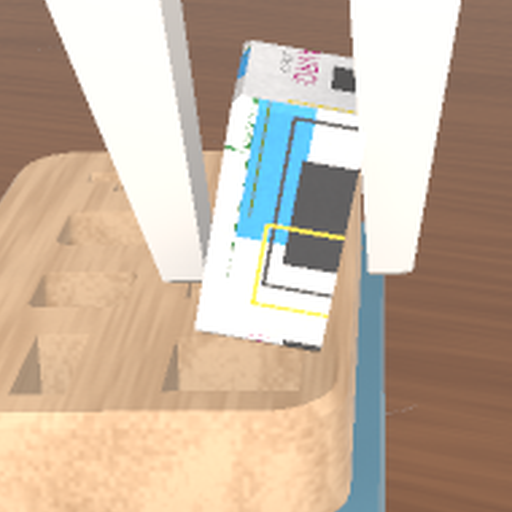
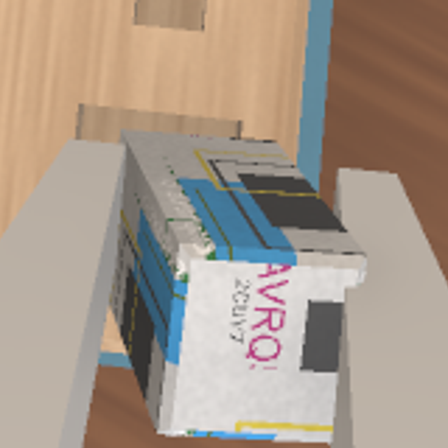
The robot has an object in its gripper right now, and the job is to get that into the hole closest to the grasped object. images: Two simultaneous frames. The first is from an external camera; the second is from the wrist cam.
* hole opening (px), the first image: x=235, y=363
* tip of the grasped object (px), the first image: x=261, y=309
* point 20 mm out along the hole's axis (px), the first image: x=229, y=222
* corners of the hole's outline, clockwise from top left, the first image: x=176, y=337, x=305, y=336, x=299, y=391, x=160, y=391
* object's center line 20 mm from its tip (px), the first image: x=286, y=182
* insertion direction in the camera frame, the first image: [0.03, 0.94, 0.34]
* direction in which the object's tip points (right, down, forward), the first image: [-0.16, 0.82, 0.55]
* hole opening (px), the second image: x=152, y=197
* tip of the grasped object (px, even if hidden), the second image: x=187, y=210
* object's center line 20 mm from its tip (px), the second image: x=228, y=282
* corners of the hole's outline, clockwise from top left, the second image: x=78, y=103, x=242, y=121, x=227, y=292, x=61, y=274
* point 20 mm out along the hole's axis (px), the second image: x=149, y=213
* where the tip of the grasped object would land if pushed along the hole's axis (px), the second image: x=187, y=203
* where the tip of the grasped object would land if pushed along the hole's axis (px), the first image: x=263, y=364
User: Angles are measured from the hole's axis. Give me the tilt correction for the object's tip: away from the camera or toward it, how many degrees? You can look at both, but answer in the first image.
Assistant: Toward the camera, 14°
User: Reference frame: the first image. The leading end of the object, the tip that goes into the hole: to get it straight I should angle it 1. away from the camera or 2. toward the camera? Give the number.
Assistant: 2
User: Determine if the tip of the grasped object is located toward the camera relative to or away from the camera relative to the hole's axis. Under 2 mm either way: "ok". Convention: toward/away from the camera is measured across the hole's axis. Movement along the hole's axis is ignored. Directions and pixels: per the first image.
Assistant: ok
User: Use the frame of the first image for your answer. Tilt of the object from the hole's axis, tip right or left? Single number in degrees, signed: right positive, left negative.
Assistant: -10
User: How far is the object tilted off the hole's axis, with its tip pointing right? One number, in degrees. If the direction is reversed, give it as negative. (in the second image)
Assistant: -10
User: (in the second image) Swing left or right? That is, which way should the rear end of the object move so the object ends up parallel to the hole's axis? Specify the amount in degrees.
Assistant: left, 10 deg
